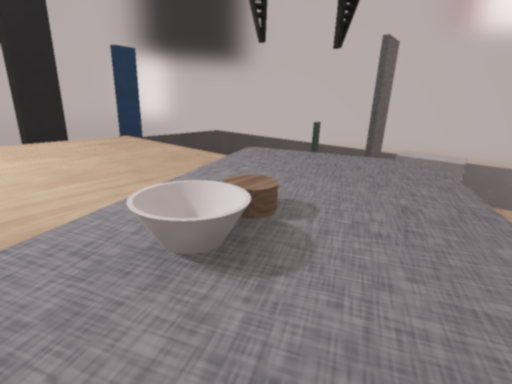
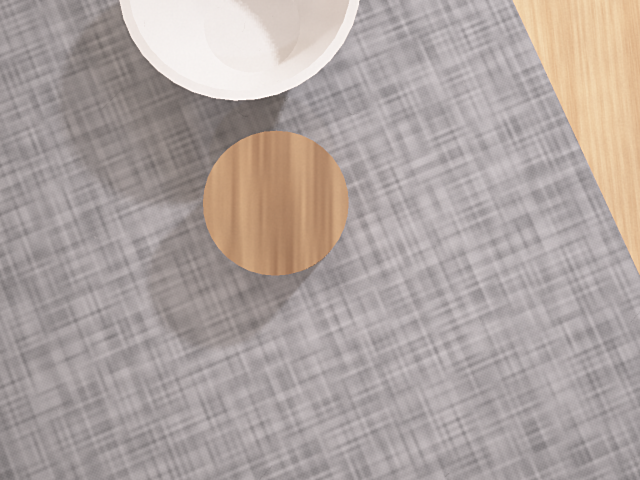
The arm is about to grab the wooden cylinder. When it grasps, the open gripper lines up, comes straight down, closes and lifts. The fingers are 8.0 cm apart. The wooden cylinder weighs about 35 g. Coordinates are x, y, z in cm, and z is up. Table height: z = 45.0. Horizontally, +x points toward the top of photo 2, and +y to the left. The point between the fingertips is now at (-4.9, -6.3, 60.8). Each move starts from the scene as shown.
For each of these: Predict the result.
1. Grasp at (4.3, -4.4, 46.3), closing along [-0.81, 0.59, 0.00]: It's held firmly, and lifts cleanly.
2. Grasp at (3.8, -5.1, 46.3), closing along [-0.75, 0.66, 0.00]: It's held firmly, and lifts cleanly.
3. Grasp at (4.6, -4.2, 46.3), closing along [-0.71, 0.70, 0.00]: It's held firmly, and lifts cleanly.
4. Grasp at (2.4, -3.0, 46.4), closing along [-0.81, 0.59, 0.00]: A finger hits the wooden cylinder on the way in.
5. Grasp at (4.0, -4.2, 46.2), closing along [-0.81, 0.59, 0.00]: It's held firmly, and lifts cleanly.
